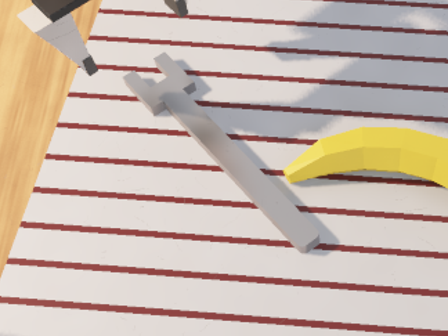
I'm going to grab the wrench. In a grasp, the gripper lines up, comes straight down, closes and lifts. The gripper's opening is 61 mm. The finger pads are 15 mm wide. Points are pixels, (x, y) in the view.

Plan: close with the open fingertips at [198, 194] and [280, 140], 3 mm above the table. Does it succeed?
Yes
